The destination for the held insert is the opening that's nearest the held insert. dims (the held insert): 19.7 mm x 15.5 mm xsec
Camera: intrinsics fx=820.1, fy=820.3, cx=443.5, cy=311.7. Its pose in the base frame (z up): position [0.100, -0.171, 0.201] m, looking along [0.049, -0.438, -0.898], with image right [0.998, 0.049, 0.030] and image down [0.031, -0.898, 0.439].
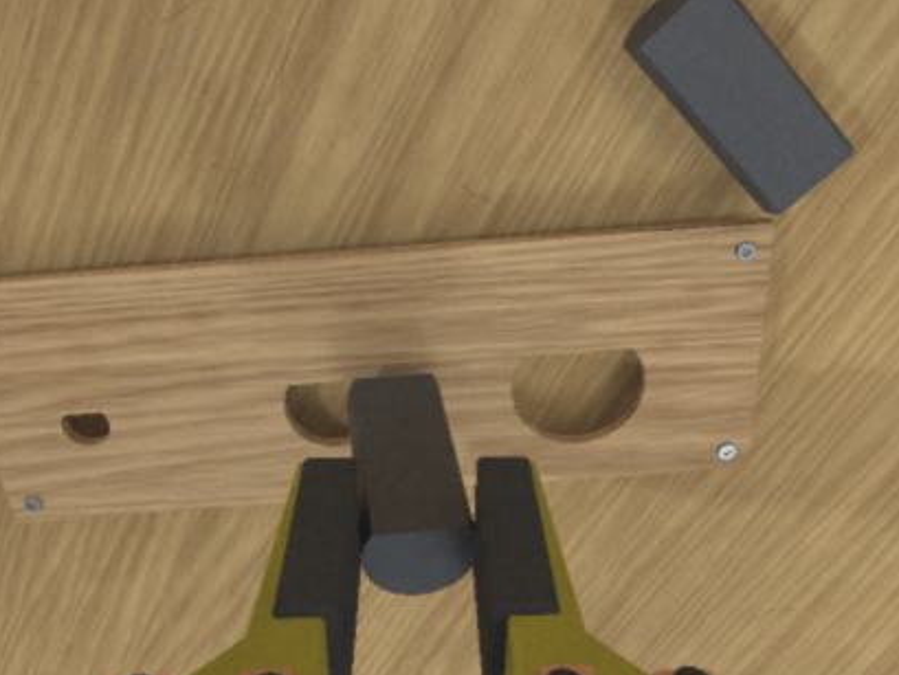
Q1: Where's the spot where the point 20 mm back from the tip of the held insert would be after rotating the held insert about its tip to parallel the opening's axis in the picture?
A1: [391, 454]
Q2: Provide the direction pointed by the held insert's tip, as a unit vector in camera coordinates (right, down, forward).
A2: [-0.16, -0.52, 0.84]
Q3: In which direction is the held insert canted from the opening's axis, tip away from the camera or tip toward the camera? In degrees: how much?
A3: toward, 4.6°
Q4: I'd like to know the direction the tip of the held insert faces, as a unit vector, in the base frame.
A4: [-0.13, 0.09, -0.99]
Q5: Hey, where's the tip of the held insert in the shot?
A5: [393, 397]
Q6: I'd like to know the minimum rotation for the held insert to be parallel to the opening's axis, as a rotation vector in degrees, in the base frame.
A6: [-5, -8, 0]
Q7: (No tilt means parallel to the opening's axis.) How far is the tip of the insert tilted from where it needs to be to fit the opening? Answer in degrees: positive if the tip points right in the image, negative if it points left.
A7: -8.0°
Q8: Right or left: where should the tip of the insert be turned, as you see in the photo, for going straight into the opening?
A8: right
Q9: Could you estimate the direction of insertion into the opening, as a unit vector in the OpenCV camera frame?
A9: [-0.03, -0.44, 0.90]
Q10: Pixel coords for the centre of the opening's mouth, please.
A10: [331, 406]
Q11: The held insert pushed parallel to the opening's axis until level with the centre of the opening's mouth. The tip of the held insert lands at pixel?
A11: [394, 383]
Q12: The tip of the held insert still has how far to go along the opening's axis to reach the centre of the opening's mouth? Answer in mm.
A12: 5.7 mm
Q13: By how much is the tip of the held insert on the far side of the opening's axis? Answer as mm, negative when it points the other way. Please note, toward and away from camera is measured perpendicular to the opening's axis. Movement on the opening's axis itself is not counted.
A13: -7.5
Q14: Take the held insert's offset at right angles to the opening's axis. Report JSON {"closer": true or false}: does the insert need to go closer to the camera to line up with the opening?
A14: {"closer": false}
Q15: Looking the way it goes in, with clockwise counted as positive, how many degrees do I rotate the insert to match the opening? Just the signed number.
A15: -4.9
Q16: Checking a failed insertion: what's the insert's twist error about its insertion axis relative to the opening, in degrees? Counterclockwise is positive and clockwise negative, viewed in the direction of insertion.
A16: -4.9°
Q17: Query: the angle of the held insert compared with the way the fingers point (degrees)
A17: 9.2°
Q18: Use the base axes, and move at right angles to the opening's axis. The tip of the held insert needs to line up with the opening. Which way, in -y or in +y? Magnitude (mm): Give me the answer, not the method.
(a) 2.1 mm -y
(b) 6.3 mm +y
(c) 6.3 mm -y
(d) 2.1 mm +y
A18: c
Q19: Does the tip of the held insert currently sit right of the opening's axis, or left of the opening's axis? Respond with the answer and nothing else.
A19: right
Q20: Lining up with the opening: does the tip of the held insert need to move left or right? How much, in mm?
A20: left, 13.0 mm
